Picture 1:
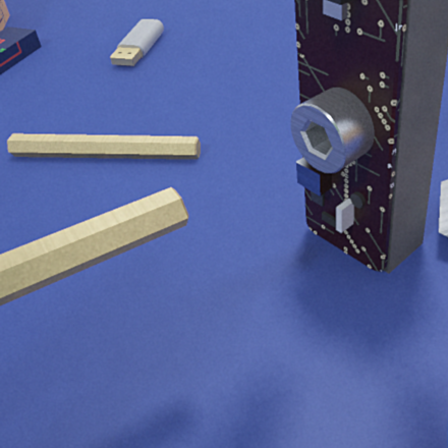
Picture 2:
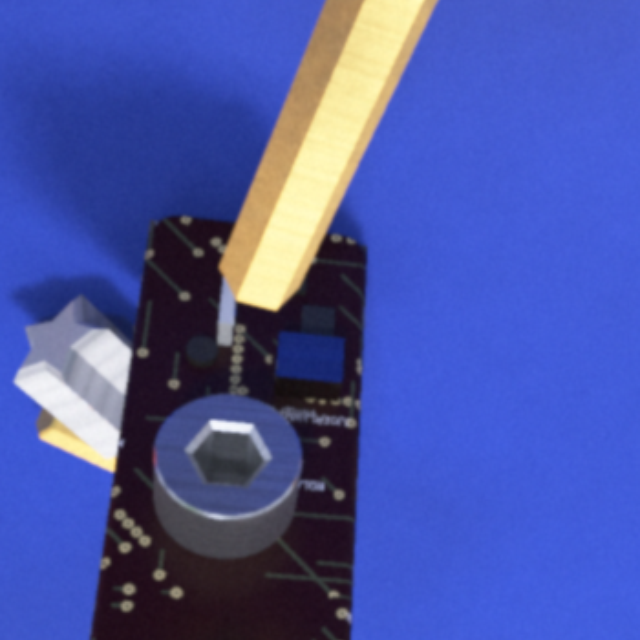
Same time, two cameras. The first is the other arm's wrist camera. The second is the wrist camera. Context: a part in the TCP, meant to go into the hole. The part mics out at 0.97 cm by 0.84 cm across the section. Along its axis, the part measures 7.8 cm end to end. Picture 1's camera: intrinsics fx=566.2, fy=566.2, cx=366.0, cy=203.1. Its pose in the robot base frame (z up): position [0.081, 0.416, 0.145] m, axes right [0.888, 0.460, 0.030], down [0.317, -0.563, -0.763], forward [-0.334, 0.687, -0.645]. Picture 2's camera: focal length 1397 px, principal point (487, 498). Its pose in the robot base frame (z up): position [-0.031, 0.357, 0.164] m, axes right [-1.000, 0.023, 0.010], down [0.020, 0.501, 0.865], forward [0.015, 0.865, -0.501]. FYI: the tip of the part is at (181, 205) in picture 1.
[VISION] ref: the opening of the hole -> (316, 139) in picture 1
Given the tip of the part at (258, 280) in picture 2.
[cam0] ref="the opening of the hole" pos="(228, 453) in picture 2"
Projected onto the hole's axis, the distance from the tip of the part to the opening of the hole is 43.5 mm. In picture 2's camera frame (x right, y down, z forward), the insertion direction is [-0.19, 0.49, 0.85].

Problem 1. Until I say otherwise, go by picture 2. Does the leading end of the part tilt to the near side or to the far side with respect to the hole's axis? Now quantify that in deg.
near side, 0.4 deg

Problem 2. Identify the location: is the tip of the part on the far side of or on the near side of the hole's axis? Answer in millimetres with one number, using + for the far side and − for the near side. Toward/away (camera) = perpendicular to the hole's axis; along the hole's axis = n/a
-2.1

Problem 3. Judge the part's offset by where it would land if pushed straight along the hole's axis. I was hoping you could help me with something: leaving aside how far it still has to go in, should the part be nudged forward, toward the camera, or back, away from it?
back

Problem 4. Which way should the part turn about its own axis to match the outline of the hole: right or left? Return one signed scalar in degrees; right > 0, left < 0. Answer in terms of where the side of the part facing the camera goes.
0.5

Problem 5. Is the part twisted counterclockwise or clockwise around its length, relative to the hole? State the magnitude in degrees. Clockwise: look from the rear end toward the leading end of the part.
clockwise, 0.5 deg

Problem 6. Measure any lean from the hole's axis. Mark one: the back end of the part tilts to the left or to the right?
right
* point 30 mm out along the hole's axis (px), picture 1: (233, 189)
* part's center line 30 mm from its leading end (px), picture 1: (46, 261)
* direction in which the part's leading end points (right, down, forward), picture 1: [0.79, -0.39, 0.48]
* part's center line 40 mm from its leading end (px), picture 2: (366, 33)
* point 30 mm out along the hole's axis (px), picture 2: (237, 331)
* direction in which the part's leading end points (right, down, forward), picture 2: [-0.39, 0.47, 0.79]
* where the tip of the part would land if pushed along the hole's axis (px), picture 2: (241, 467)
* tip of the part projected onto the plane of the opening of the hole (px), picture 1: (310, 131)
